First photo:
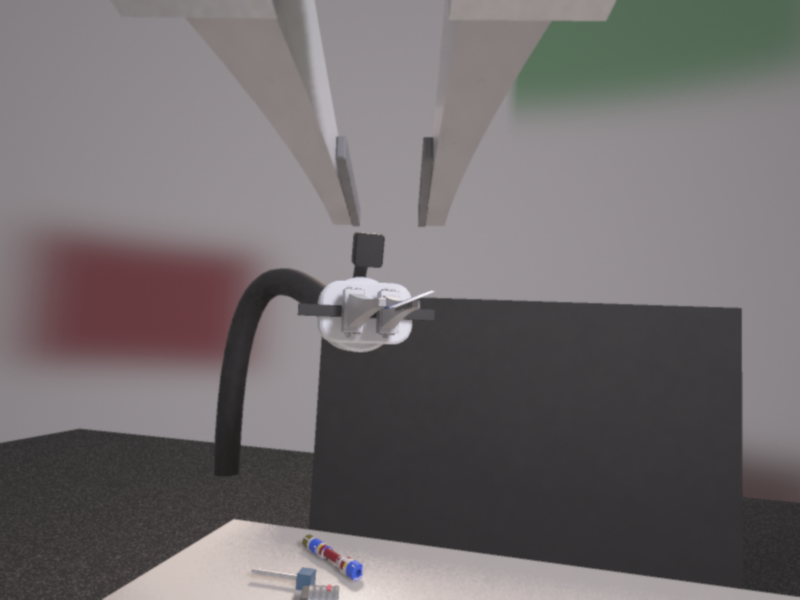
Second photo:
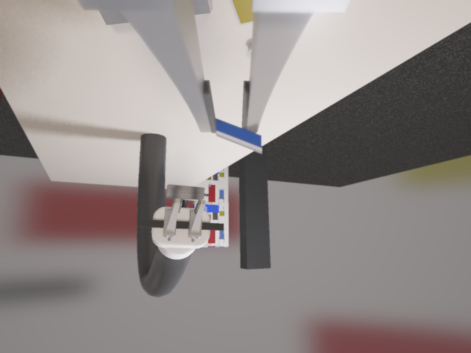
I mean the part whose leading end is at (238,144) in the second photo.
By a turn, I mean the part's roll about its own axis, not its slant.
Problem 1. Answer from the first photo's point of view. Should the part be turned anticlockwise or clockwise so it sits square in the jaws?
Clockwise
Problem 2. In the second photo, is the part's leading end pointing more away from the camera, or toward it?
Away
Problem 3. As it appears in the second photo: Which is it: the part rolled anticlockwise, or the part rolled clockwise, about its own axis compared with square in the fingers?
Clockwise
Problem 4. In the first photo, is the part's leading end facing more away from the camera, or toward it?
Toward
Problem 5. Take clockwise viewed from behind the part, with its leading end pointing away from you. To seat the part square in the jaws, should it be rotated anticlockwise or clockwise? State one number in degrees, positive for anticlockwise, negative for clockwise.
23.3
